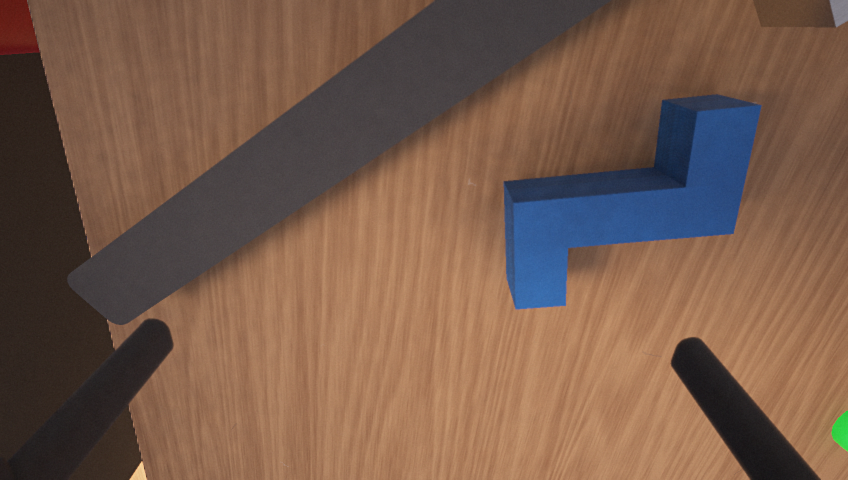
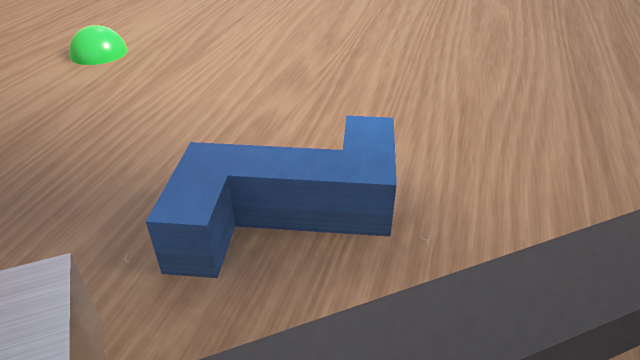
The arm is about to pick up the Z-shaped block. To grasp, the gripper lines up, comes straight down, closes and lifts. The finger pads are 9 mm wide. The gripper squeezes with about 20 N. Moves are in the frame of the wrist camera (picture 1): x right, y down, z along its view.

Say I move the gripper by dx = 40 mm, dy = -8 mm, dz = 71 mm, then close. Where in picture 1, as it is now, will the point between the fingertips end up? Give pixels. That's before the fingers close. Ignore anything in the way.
(530, 276)

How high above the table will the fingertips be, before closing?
11 mm

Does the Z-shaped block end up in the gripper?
Yes.
